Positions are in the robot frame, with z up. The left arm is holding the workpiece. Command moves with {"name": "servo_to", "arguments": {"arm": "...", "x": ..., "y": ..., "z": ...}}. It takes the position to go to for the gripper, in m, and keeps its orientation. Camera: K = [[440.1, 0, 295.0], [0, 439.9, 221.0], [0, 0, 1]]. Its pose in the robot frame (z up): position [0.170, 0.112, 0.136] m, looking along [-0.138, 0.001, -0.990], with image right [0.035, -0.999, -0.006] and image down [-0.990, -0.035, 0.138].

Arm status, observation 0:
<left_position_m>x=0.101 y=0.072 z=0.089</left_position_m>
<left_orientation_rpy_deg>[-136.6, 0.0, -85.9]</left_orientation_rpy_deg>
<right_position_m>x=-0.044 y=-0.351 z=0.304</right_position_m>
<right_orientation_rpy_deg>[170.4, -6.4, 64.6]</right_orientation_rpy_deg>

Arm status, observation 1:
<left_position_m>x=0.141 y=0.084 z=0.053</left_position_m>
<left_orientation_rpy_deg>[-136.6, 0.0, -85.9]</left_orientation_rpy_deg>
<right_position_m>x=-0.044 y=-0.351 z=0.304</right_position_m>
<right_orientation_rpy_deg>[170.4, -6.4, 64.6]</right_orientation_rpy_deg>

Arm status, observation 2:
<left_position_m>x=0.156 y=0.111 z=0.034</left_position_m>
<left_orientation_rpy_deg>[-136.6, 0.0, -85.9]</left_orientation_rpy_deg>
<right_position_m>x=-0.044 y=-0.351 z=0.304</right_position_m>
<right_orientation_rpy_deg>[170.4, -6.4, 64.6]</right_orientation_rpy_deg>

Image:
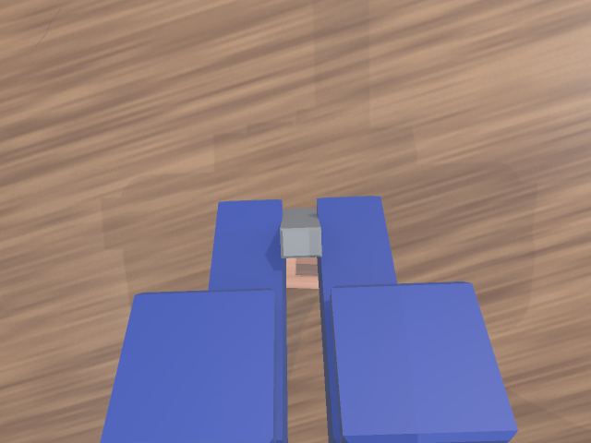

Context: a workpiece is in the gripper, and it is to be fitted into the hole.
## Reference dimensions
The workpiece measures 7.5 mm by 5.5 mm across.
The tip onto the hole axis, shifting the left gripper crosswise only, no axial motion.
{"name": "servo_to", "arguments": {"arm": "left", "x": 0.143, "y": 0.108, "z": 0.034}}
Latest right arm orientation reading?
[170.4, -6.4, 64.6]
